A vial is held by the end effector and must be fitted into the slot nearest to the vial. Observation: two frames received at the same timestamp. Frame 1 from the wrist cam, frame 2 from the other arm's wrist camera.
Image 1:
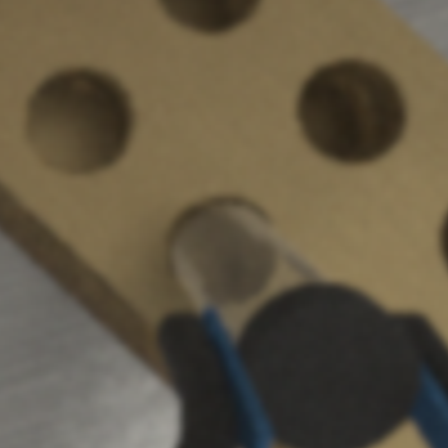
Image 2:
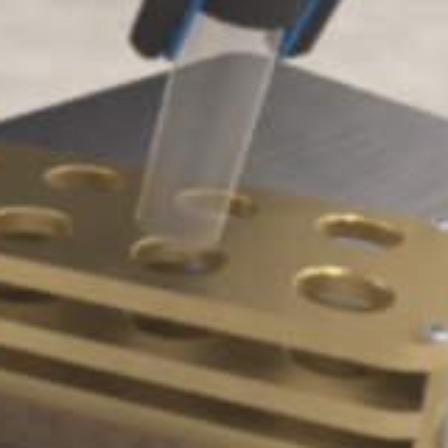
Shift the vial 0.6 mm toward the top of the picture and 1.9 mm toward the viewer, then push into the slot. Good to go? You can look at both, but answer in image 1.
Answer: No. That move goes the wrong way. Swing the vial's tail end 17.7° toward the top of the picture and 6.3° away from the viewer, pivoting on its tip. Shift the vial 0.6 mm toward the top of the picture and 1.9 mm away from the viewer. Then push it straight in.
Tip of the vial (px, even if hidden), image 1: (223, 252)
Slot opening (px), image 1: (222, 249)
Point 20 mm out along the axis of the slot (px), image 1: (254, 242)
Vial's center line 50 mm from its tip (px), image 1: (304, 346)
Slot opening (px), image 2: (178, 255)
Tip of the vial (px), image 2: (177, 227)
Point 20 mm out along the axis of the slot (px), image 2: (188, 169)
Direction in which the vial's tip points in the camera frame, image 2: [-0.18, 0.77, 0.61]
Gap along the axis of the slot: 7.2 mm
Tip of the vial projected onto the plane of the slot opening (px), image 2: (173, 257)
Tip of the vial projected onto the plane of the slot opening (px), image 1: (212, 254)
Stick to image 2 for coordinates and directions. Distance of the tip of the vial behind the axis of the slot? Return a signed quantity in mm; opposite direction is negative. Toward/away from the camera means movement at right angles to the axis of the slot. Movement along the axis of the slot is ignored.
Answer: -1.7
